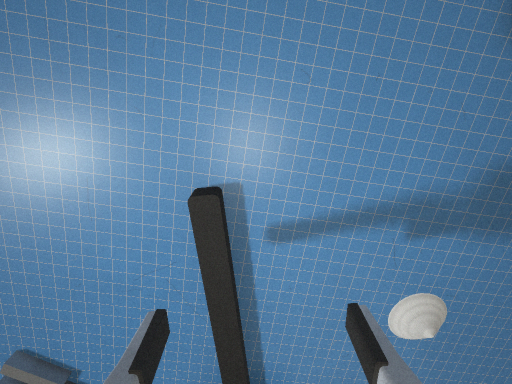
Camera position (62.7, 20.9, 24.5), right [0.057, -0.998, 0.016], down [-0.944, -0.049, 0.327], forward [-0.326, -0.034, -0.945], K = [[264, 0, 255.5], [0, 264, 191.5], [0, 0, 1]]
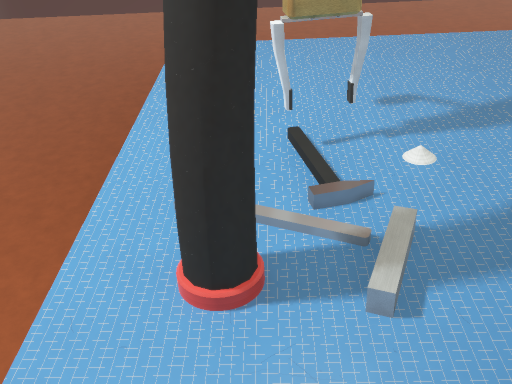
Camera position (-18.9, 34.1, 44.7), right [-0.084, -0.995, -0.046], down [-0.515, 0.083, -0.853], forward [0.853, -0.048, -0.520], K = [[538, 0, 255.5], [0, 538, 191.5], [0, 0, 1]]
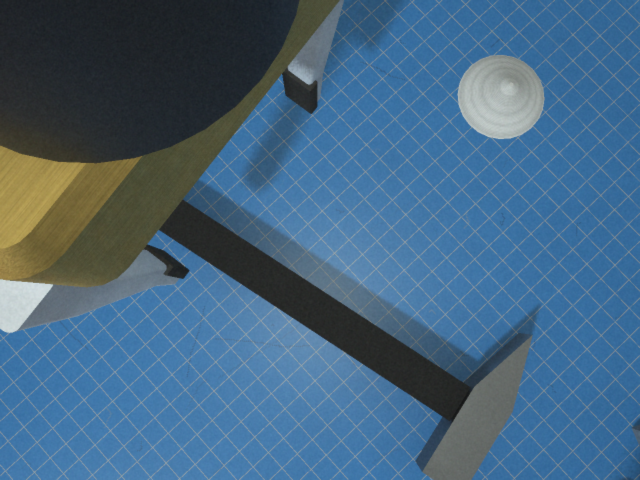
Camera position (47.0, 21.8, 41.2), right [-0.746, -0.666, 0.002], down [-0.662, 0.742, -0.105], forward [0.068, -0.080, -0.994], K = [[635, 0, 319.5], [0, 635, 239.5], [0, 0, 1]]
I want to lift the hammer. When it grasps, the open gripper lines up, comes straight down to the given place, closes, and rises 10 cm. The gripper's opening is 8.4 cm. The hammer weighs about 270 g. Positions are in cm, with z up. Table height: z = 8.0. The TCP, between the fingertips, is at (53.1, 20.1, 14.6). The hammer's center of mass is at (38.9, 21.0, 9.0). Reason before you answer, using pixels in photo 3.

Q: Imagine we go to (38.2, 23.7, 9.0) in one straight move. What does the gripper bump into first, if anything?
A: Path of the gripper's tip: (238, 181) to (425, 456)
Height above the table: 6.6 cm to 1.0 cm
After 15.3 cm, a finger hits the hammer at (481, 380).
Answer: The hammer
